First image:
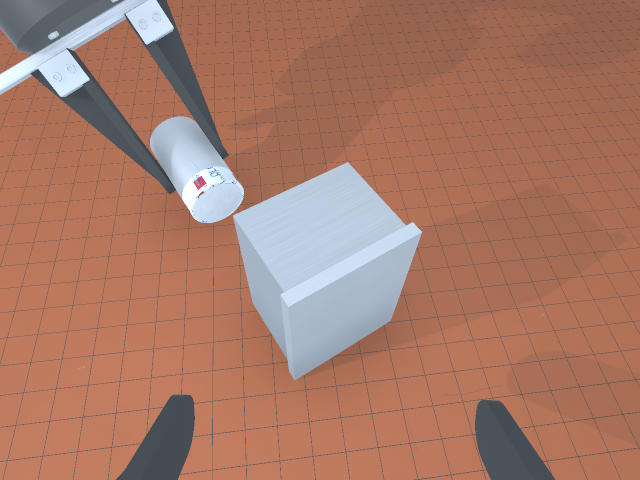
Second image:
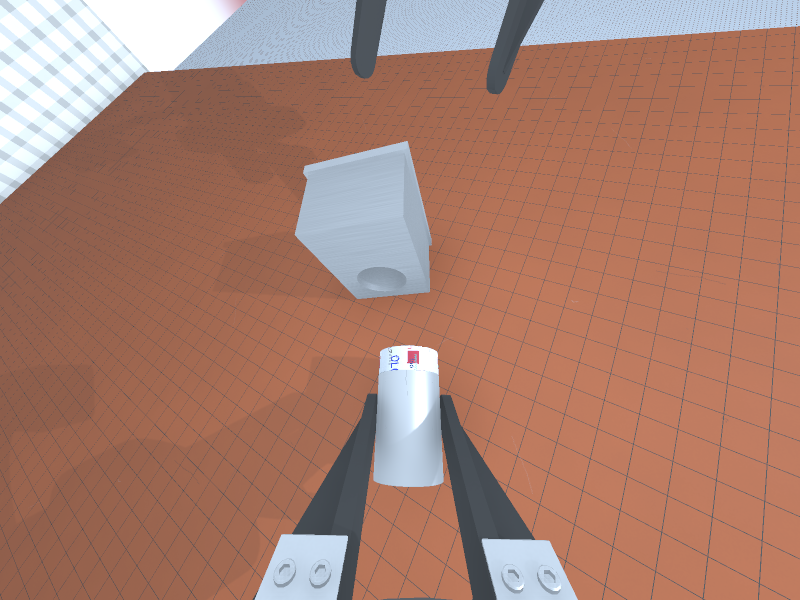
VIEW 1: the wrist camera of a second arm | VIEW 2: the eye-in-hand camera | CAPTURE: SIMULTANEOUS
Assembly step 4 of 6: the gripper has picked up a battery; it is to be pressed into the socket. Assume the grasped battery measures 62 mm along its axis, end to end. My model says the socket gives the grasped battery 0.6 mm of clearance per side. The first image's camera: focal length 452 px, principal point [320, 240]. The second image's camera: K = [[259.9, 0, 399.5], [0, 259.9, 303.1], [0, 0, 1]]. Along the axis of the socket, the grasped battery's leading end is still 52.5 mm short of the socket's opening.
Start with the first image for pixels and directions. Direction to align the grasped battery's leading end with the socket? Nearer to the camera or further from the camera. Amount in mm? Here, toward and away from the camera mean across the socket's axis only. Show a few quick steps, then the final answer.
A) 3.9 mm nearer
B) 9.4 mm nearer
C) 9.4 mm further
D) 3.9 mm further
The first image: tip at [218, 202], socket at [296, 256]
The second image: tip at [408, 353], socket at [381, 280]
Let g be the gap along the axis, d the offset away from the first image's camera, and s the offset to the right in the first image
s ≈ -18.5 mm
In the first image it looks 51.0 mm out along the axis: 0.88 g - 0.47 d - 0.02 s = 51.0
In the second image it looks 40.8 mm out along the axis: 0.88 g + 0.48 d + 0.05 s = 40.8
Solving: g = 52.5 mm, d = -9.4 mm
So: C
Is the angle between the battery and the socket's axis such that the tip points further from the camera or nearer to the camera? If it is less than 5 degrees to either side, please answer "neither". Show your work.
Tip at [218, 202]
50 mm back along its center line: [182, 148]
If it were straight, that would be at [184, 150]
The difference has a component of 2.0 px nearer to the camera
At about 1.22 px/mm, that's 2.0 / 1.22 = 1.6 mm
Its rear end leans asin(1.6 / 50) = 2° that way, so its tip points further from the camera
So: neither
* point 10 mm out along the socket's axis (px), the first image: [286, 243]
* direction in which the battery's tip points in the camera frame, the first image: [0.55, 0.71, -0.44]
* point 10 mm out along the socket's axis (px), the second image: [381, 293]
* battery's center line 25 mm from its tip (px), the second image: [408, 399]
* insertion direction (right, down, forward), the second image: [0.02, -0.91, 0.40]
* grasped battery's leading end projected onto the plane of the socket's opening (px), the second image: [409, 273]
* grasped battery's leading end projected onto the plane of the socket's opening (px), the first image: [262, 269]
